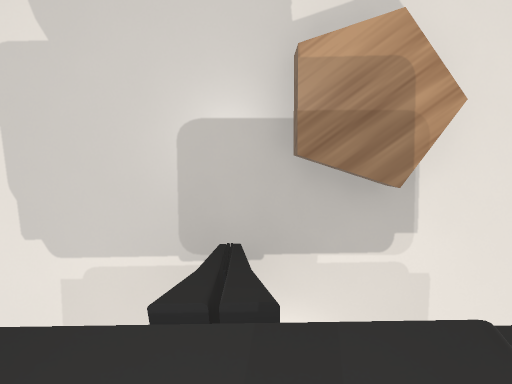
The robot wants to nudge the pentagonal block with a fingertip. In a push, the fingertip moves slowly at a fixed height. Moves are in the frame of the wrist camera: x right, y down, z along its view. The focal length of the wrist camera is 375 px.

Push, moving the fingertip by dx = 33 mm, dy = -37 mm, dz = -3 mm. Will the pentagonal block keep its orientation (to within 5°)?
Yes.

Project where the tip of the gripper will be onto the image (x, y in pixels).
[336, 138]

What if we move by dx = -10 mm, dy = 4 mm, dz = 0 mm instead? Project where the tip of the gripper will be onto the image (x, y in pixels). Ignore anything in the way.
[200, 269]
